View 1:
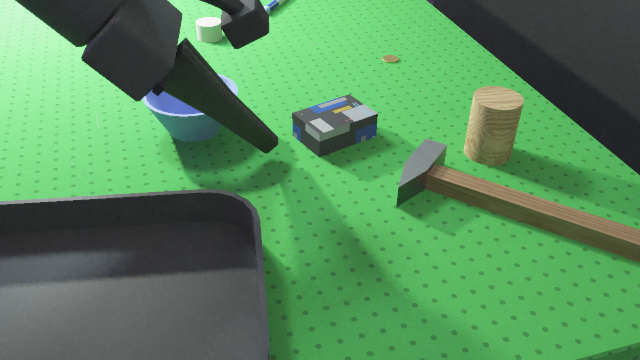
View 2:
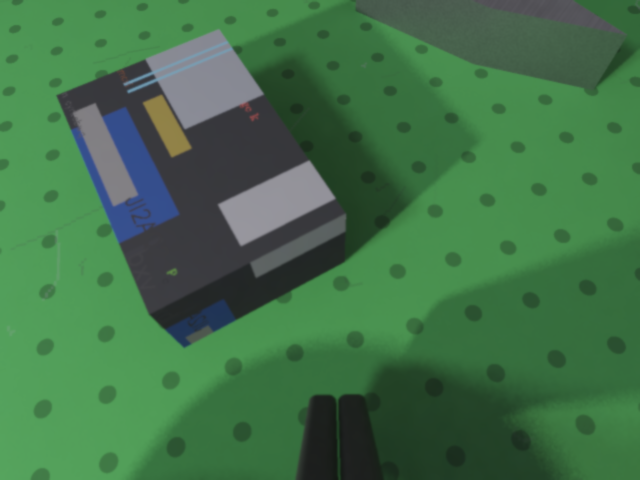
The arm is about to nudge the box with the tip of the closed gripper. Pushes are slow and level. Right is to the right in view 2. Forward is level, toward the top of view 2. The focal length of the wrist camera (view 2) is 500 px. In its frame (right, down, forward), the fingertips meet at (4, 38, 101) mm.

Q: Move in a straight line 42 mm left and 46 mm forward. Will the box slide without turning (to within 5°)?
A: No
